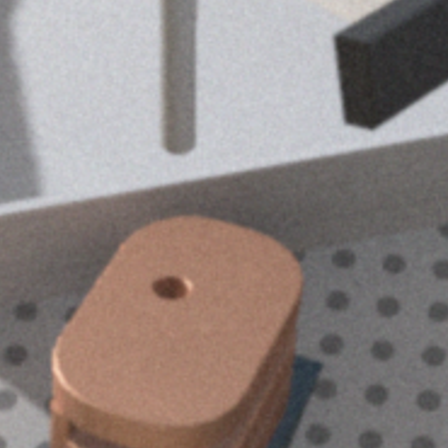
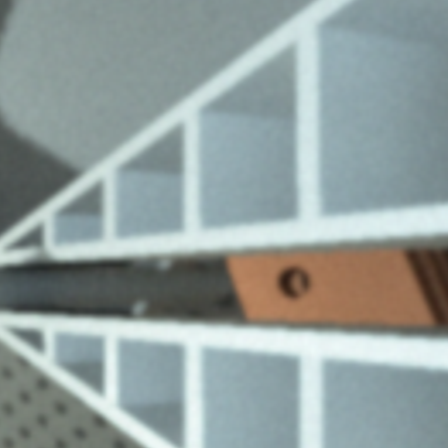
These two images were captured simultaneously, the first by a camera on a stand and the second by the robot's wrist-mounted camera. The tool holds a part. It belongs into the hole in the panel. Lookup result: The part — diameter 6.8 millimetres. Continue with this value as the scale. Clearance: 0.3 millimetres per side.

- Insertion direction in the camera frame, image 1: [-0.13, 0.74, 0.66]
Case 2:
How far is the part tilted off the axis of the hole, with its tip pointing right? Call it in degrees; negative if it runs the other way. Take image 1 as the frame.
4
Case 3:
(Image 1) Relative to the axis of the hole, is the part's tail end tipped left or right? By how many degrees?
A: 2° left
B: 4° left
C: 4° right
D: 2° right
B
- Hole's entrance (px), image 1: (171, 287)
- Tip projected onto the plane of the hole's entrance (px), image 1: (167, 286)
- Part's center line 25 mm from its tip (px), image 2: (145, 285)
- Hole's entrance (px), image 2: (293, 282)
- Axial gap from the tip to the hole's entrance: 35 mm
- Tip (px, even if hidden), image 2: (218, 284)
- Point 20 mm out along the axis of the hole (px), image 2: (254, 282)
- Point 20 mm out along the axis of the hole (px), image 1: (177, 208)
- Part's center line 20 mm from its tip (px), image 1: (178, 56)
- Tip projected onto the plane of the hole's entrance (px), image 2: (291, 283)
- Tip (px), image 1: (178, 147)
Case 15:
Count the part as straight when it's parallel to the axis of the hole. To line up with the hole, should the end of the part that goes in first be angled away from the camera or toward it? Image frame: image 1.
away
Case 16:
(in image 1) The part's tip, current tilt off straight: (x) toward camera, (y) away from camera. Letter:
x
